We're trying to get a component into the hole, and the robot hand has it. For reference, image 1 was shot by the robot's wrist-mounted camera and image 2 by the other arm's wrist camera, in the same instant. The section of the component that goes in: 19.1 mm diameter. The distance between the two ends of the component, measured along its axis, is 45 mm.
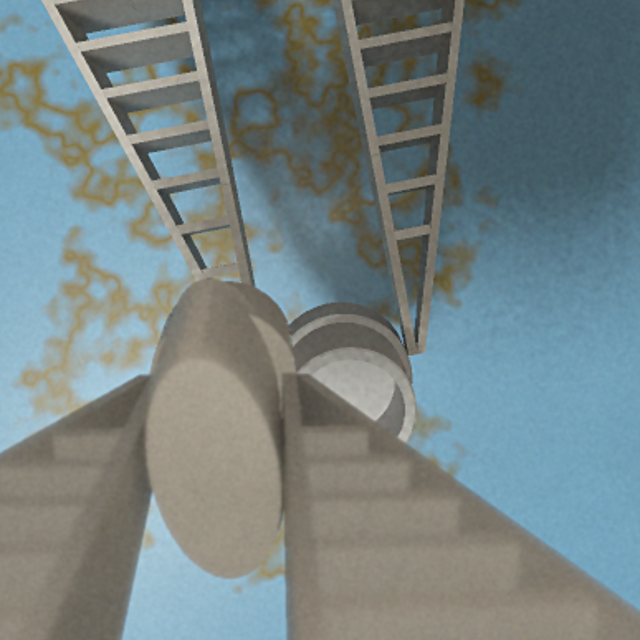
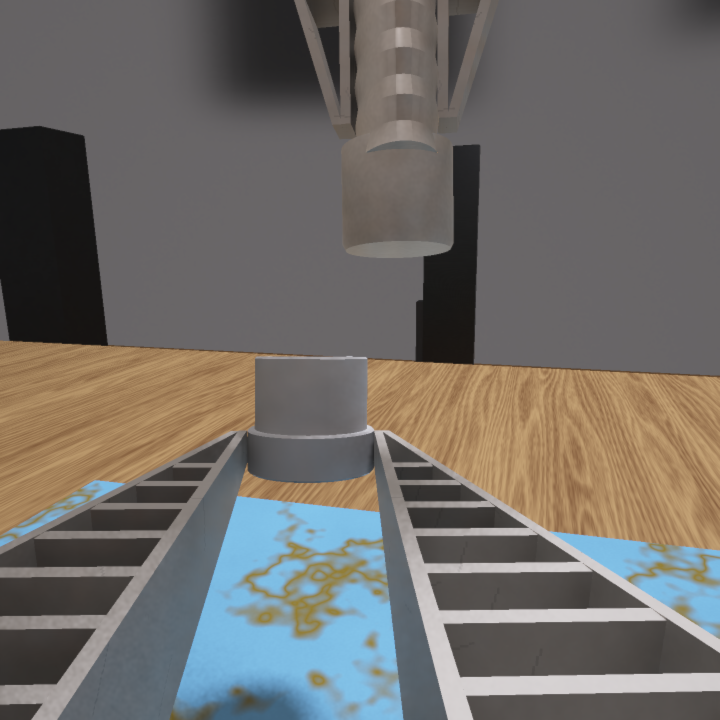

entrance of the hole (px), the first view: (349, 413)
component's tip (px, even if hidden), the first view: (227, 342)
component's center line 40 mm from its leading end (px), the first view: (216, 451)
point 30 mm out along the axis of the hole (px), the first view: (367, 495)
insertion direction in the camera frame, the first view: [-0.07, -0.21, 0.97]
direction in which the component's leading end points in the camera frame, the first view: [-0.09, -0.19, 0.98]
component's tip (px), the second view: (397, 250)
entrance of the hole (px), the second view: (311, 356)
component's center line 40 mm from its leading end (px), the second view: (394, 14)
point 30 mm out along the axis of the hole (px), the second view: (312, 215)
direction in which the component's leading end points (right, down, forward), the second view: [0.02, 1.00, 0.03]
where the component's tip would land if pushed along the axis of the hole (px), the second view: (397, 357)
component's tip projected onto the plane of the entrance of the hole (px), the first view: (232, 307)
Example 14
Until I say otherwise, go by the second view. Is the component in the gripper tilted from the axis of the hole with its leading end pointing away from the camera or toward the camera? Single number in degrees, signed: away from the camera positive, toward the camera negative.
+1
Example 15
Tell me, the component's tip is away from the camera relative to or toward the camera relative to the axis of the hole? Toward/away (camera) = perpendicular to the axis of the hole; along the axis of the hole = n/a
toward
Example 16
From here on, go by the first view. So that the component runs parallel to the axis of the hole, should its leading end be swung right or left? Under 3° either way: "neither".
neither
